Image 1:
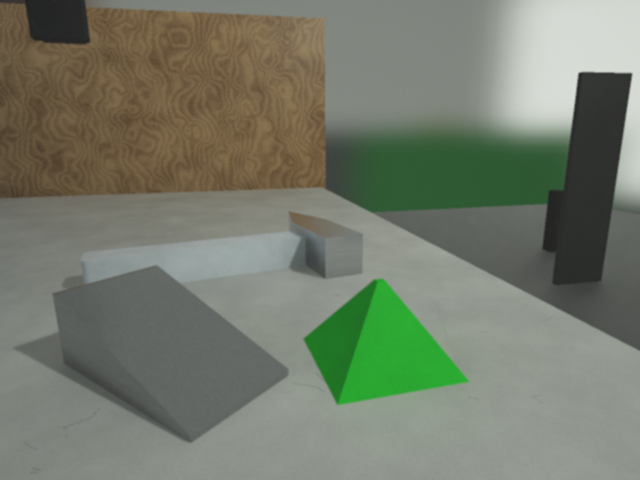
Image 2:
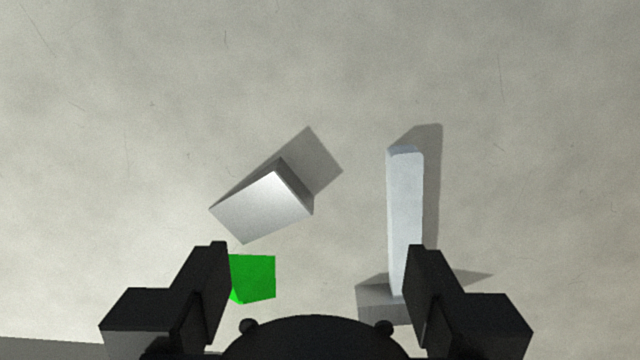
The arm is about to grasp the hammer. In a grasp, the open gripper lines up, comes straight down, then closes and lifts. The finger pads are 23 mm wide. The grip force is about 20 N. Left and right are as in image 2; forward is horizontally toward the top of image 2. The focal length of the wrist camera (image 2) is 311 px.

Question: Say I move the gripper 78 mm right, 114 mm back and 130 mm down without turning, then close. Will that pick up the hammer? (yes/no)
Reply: yes

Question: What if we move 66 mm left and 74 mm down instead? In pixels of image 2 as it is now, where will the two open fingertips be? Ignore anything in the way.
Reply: (159, 190) and (275, 192)

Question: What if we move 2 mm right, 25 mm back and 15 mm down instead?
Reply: (247, 285) and (395, 287)
